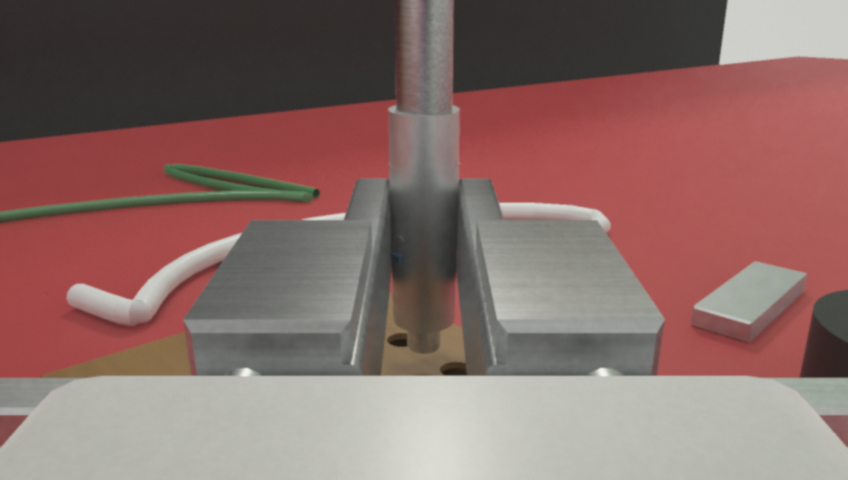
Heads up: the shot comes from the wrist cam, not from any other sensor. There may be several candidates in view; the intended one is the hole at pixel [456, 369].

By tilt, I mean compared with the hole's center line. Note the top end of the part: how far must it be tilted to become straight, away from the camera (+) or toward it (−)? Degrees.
2°
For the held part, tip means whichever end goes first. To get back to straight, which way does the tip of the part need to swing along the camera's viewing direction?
Toward the camera
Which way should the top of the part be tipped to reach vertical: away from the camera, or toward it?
away
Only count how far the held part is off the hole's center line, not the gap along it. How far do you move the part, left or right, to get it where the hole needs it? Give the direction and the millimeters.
6.7 mm right
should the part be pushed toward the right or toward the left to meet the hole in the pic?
toward the right
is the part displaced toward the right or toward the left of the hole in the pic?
toward the left
